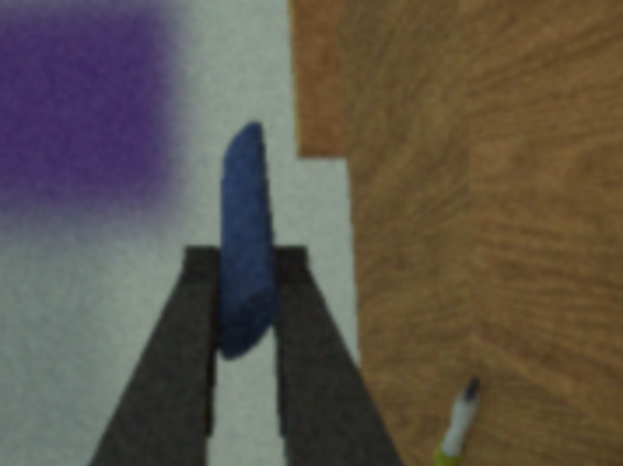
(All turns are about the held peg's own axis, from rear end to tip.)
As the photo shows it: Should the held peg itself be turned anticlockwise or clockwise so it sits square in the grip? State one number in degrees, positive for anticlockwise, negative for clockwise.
29

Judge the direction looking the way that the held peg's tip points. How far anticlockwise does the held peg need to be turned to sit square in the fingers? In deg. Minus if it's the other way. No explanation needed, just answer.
29

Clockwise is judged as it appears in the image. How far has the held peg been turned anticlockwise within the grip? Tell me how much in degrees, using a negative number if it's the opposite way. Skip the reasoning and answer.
-29
